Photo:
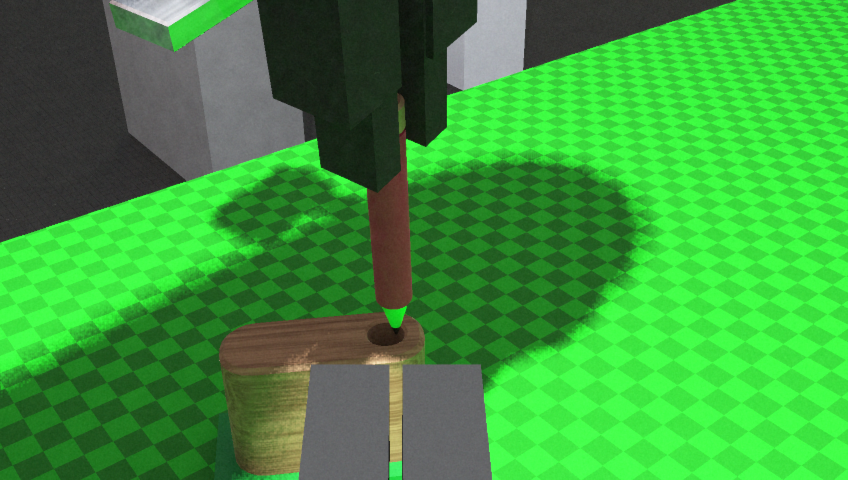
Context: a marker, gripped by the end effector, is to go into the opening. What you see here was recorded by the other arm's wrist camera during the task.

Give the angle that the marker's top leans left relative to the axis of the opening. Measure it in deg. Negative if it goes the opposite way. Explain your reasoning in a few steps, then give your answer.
Bottom at [396, 332]
50 mm back along its center line: [389, 223]
If it were straight, that would be at [392, 201]
The difference has a component of 3.7 px left
At about 3.36 px/mm, that's 3.7 / 3.36 = 1.1 mm
Its top leans asin(1.1 / 50) = 1° that way, so its bottom points right
=> 1
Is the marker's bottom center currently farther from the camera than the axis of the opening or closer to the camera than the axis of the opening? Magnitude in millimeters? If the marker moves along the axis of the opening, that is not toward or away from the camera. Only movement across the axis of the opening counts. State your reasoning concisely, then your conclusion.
Bottom at [396, 332], opening at [385, 332]
Gap along the axis ≈ 1.5 mm
Pushed straight in, it lands at [396, 336]
Its miss has a component of 4.8 px closer to the camera
Scale that way ≈ 1.86 px/mm
Offset = 4.8 / 1.86 = 2.6 mm
=> Closer, 2.6 mm
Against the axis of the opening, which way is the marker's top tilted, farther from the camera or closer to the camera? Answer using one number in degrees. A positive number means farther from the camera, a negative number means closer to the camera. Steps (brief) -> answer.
Bottom at [396, 332]
50 mm back along its center line: [389, 223]
If it were straight, that would be at [392, 201]
The difference has a component of 18.2 px closer to the camera
At about 1.71 px/mm, that's 18.2 / 1.71 = 10.6 mm
Its top leans asin(10.6 / 50) = 12° that way, so its bottom points farther from the camera
=> -12
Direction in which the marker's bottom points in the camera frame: [0.02, 0.71, 0.70]
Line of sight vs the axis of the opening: 52 degrees
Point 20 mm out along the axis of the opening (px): [383, 283]
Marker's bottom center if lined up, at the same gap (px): [385, 328]
